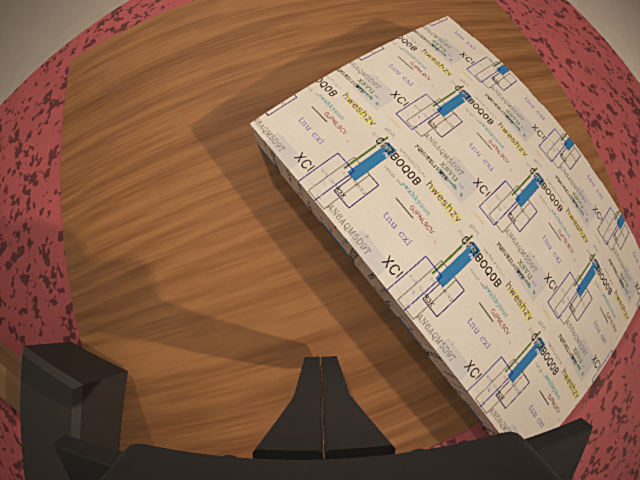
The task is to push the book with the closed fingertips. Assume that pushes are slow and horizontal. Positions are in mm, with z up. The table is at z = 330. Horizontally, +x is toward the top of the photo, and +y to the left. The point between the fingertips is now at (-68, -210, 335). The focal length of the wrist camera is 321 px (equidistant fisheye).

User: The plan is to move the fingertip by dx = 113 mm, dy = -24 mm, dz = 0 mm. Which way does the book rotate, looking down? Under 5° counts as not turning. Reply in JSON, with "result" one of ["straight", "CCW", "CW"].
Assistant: {"result": "CW"}
